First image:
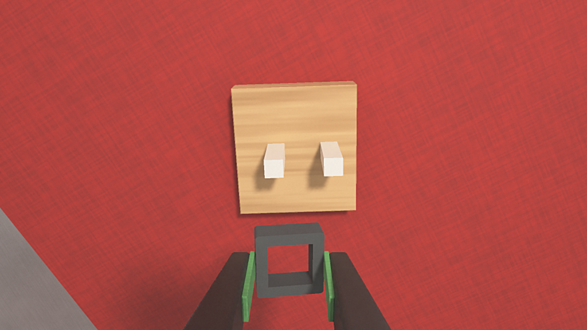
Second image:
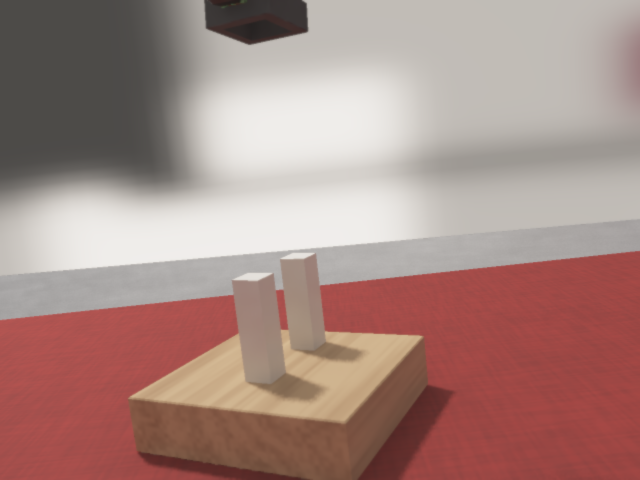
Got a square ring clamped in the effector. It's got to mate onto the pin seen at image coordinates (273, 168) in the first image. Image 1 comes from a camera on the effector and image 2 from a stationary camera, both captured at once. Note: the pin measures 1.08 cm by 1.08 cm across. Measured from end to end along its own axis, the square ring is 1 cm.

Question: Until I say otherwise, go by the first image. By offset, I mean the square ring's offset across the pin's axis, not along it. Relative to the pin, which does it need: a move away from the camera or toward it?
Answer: toward

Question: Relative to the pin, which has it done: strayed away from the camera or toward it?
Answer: away

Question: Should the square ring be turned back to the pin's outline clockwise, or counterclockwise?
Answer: counterclockwise

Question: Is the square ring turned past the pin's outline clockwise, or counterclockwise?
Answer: clockwise

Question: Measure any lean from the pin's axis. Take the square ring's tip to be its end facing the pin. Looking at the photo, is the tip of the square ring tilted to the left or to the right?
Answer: To the left.

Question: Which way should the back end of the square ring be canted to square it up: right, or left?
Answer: It should be canted left.

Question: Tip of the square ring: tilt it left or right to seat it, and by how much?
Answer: Right by 8°

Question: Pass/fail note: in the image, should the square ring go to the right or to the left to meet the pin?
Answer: To the left

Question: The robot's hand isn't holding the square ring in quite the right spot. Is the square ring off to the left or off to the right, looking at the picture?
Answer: It's off to the right.

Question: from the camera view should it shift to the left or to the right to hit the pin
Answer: to the left
